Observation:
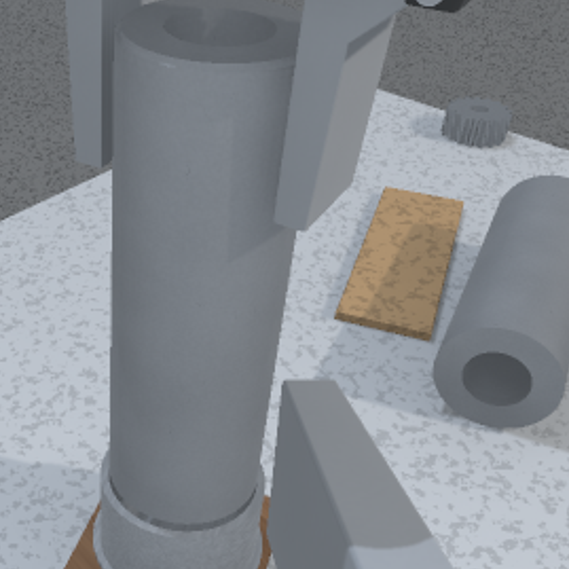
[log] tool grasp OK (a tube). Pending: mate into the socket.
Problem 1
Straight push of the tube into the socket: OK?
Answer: Yes. It's lined up and straight, so slide it straight in.
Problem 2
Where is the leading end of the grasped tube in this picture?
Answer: (183, 467)
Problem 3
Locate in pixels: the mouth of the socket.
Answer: (182, 474)
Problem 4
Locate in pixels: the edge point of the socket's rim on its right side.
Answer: (256, 481)
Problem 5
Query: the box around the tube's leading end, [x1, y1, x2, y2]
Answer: [109, 417, 257, 524]
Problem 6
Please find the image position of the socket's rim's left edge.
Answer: (109, 467)
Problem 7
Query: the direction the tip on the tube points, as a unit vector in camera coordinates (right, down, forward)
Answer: [0.00, 0.78, 0.63]
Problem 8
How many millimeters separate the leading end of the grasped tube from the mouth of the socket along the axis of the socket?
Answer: 2.6 mm
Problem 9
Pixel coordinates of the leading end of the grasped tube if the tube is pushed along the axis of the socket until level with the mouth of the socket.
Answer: (182, 474)
